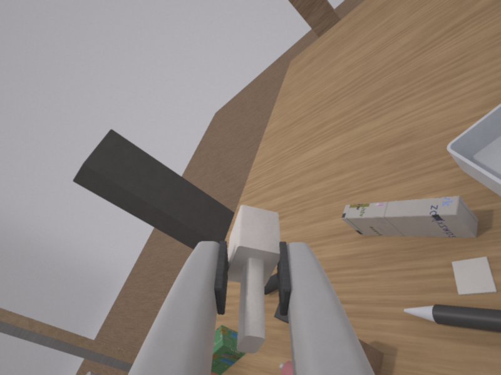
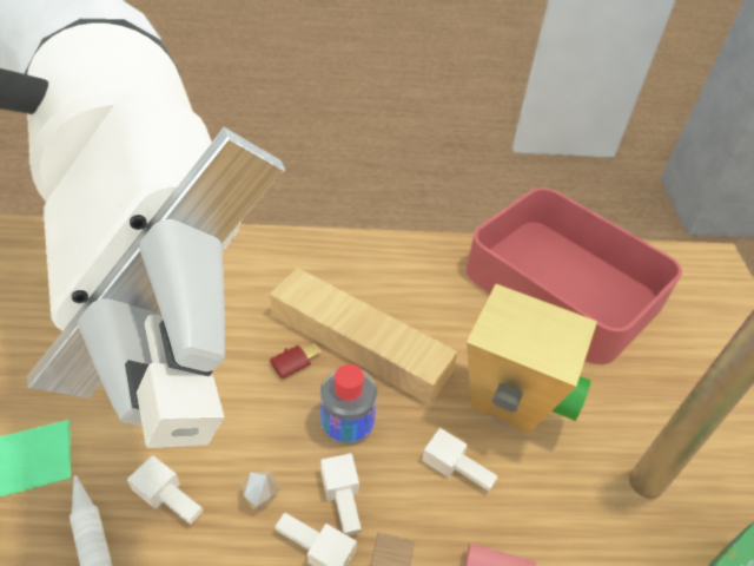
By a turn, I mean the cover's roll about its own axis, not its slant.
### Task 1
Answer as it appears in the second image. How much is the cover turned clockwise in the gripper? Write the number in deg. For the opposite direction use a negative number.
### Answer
-16
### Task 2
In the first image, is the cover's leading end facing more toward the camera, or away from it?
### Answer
Away
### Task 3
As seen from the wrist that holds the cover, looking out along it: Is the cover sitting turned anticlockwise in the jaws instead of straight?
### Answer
No
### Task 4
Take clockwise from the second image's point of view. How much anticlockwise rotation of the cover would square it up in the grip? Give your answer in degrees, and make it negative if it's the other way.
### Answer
-16
